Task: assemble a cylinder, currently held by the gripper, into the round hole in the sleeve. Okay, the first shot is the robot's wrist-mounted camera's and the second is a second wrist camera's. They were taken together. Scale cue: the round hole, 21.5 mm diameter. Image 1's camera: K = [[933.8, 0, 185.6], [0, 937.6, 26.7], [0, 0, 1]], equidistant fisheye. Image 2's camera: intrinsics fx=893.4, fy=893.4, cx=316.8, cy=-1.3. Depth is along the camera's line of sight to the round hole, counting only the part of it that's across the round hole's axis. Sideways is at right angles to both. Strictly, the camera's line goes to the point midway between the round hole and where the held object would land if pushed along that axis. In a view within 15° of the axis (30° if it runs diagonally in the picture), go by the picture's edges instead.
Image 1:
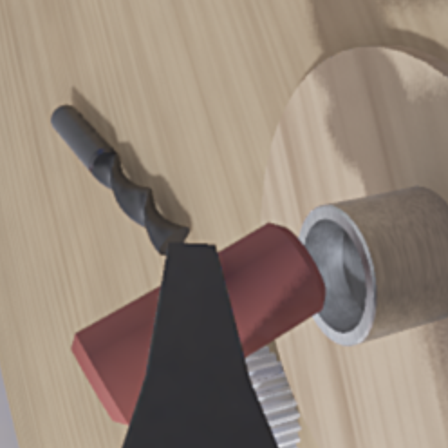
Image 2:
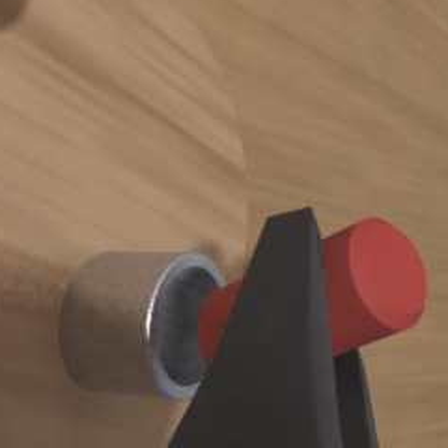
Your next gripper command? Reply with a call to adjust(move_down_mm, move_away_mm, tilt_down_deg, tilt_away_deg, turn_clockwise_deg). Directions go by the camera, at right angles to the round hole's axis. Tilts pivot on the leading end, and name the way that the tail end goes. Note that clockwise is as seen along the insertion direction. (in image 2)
adjust(-2.2, -3.5, 17, 17, 0)

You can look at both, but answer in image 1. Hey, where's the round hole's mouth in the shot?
(333, 276)

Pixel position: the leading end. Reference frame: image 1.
(303, 261)

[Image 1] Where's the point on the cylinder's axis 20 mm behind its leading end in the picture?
(207, 319)

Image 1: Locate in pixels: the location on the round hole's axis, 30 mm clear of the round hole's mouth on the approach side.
(182, 309)

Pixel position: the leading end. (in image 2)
(228, 340)

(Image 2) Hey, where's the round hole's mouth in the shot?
(192, 325)

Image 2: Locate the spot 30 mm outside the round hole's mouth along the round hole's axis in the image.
(332, 333)

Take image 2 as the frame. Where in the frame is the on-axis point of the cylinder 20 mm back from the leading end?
(301, 309)

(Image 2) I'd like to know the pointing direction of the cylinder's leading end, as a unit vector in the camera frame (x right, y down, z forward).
[-0.69, 0.48, 0.54]

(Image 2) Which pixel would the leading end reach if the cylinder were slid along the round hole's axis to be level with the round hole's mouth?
(201, 338)

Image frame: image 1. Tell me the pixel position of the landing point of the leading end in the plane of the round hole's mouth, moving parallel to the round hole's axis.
(332, 254)

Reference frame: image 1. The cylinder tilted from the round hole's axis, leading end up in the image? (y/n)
Yes

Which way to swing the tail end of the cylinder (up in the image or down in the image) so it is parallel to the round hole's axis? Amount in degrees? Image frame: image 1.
19 degrees up
